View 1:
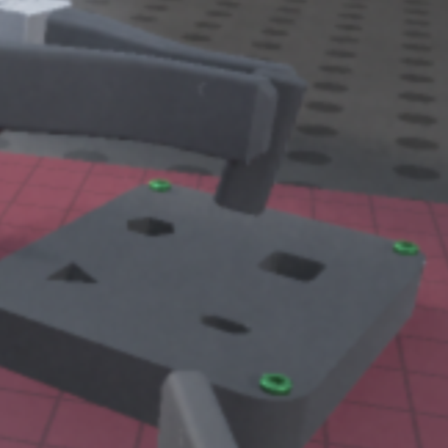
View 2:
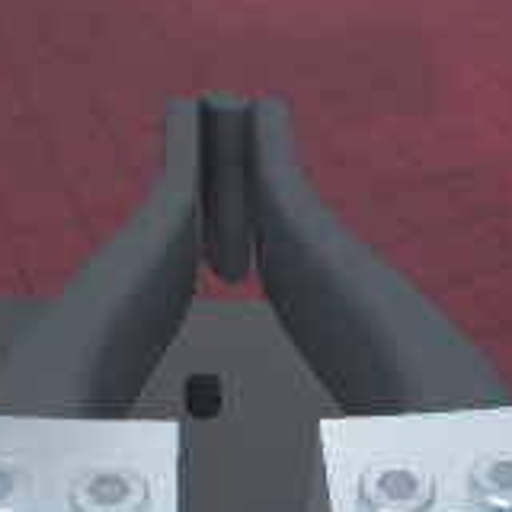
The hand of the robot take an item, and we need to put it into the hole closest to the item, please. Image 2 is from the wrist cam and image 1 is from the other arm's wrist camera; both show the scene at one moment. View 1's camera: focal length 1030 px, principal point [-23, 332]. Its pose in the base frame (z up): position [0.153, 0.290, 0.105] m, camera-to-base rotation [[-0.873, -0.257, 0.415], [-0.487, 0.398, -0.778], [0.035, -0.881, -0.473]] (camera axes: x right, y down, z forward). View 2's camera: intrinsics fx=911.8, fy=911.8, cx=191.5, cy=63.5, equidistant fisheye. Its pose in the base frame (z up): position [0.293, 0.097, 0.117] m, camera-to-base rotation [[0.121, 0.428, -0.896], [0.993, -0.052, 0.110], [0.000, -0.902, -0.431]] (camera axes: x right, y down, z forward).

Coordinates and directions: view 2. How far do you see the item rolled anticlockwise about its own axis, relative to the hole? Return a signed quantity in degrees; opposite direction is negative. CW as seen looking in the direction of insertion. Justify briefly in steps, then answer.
Across its bottom, its midline runs from [212, 271] to [239, 264]
Matched to the hole, that would run from [211, 268] to [240, 267]
So it's rolled about 22° anticlockwise
=> 22
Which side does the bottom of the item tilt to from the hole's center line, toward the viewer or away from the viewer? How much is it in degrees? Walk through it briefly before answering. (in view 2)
Bottom at [226, 267]
20 mm back along its center line: [224, 133]
If it were straight, that would be at [229, 142]
The difference has a component of 11.3 px away from the viewer
At about 3.94 px/mm, that's 11.3 / 3.94 = 2.9 mm
Its upper end leans asin(2.9 / 20) = 8° that way, so its bottom points toward the viewer
=> toward, 8 degrees
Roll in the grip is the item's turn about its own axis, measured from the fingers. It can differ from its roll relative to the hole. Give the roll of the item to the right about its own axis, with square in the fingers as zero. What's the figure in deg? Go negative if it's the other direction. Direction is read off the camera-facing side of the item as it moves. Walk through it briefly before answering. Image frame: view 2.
Across its bottom, its midline runs from [212, 271] to [239, 264]
Square in the fingers, that would run from [211, 268] to [240, 267]
So it's rolled about 22° to the right
=> 22
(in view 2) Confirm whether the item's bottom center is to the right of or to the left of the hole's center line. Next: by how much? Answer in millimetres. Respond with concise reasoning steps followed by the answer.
Bottom at [226, 267], hole at [202, 394]
Gap along the axis ≈ 25.2 mm
Pushed straight in, it lands at [222, 394]
Its miss has a component of 19.8 px to the right
Scale that way ≈ 6.51 px/mm
Offset = 19.8 / 6.51 = 3.0 mm
=> right, 3.0 mm
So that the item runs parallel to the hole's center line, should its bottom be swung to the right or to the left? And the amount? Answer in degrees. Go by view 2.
left, 2 degrees
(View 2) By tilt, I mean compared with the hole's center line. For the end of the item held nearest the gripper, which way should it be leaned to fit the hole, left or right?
right
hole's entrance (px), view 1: [224, 323]
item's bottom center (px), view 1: [237, 206]
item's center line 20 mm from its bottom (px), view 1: [272, 102]
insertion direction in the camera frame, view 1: [-0.03, 0.88, 0.47]
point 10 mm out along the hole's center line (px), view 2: [203, 348]
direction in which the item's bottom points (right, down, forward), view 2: [0.03, 0.95, 0.30]
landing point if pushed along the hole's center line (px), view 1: [217, 329]
